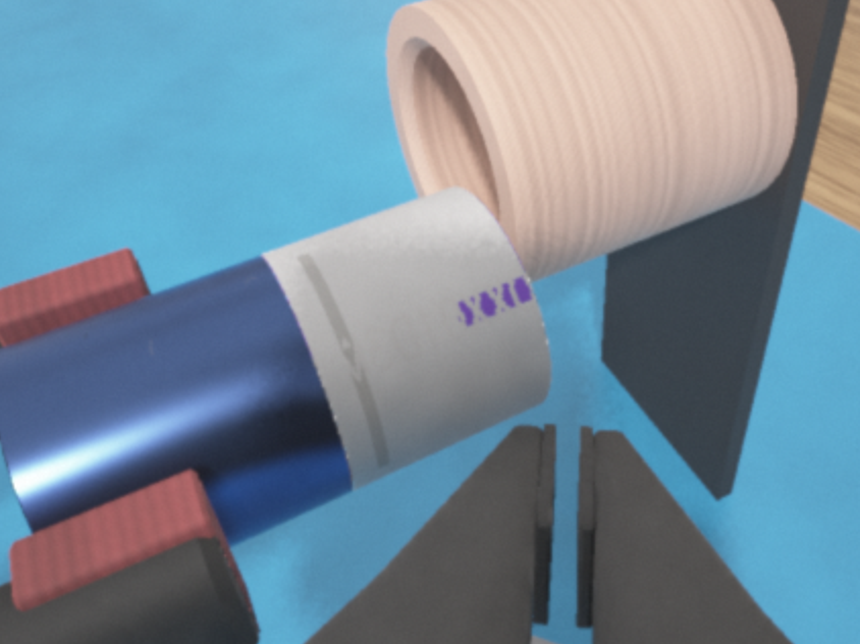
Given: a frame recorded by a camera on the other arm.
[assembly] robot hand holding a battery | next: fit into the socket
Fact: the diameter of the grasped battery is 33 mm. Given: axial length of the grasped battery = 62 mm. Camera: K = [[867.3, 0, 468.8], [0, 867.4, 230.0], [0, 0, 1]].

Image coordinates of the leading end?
[492, 295]

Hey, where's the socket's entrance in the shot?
[445, 155]

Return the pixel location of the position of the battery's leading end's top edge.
[451, 187]

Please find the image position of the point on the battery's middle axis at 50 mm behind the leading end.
[136, 441]

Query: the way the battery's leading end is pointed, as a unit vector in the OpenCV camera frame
[0.89, -0.34, 0.32]

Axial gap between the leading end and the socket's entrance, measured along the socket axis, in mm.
6.8 mm

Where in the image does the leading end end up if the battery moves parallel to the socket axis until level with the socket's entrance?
[534, 279]

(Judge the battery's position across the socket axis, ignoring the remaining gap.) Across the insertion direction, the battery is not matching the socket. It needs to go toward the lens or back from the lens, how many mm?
Back from the lens, 19.8 mm.

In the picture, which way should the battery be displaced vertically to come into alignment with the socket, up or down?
Up

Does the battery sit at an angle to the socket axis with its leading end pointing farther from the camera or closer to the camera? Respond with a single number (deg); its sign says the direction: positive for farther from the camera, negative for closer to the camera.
1
